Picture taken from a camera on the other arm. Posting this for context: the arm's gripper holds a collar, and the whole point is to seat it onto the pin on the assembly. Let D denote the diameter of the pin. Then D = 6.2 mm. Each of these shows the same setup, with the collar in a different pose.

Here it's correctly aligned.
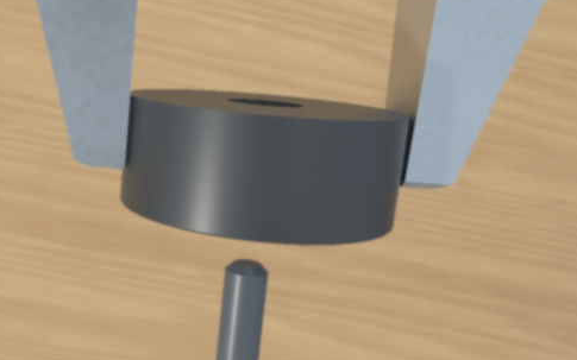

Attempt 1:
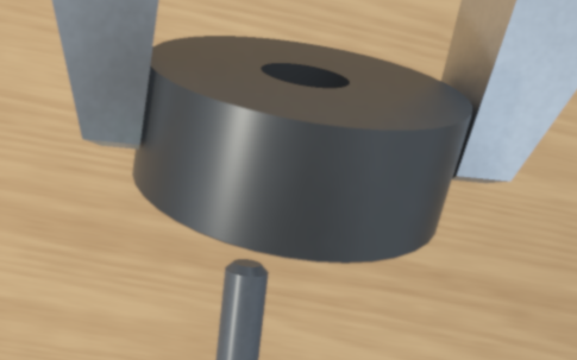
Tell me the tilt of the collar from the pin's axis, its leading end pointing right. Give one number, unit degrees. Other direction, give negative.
-5
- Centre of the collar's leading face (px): [280, 190]
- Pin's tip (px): [247, 262]
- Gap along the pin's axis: 12.7 mm

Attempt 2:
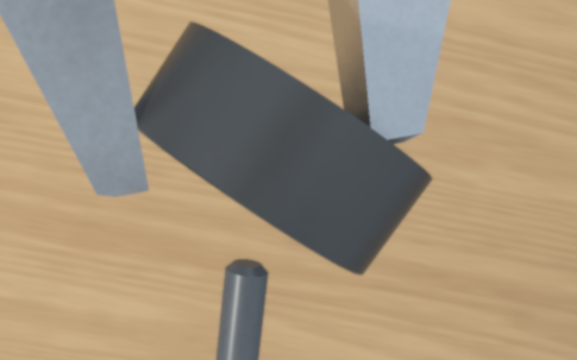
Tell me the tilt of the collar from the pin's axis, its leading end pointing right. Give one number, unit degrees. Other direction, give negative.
-28
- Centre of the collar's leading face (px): [243, 194]
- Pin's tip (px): [247, 262]
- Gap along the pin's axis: 10.5 mm

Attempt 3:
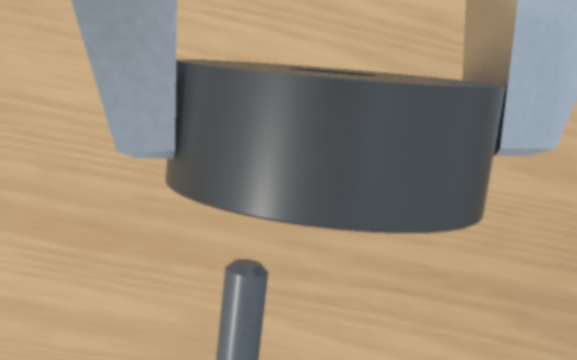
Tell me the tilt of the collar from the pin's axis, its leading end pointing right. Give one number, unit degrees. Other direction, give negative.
0
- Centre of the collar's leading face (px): [317, 194]
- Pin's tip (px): [247, 262]
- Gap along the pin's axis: 13.0 mm

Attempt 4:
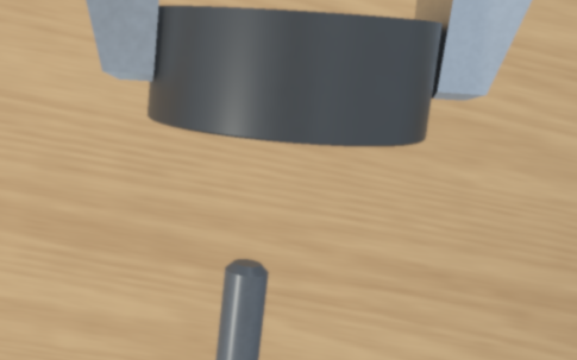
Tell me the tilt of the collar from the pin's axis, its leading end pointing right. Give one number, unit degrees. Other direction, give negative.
0
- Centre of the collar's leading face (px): [282, 126]
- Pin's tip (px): [247, 262]
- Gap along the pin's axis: 19.6 mm

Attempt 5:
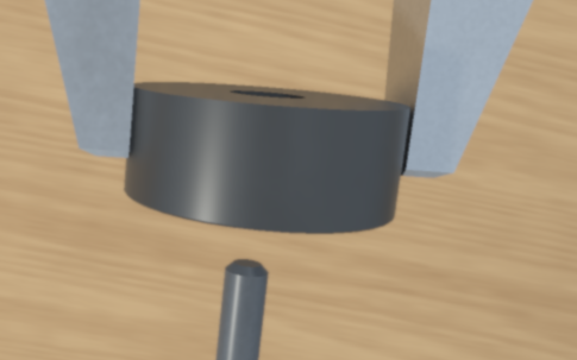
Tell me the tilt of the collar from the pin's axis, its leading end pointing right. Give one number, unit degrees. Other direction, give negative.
0
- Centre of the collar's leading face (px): [255, 200]
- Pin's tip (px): [247, 262]
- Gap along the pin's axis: 8.8 mm

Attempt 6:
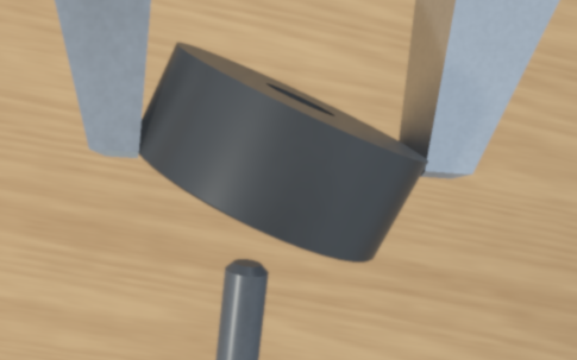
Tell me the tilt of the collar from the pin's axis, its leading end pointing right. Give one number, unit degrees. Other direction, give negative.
-20
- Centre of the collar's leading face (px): [251, 194]
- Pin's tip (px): [247, 262]
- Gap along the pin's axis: 9.4 mm

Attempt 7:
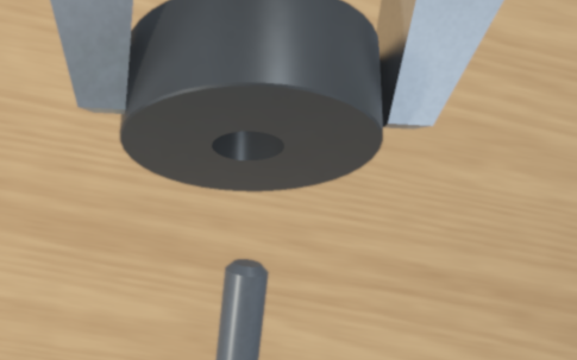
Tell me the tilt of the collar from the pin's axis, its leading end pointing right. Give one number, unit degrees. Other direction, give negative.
5
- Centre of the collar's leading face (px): [247, 146]
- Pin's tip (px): [247, 262]
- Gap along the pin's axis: 15.8 mm
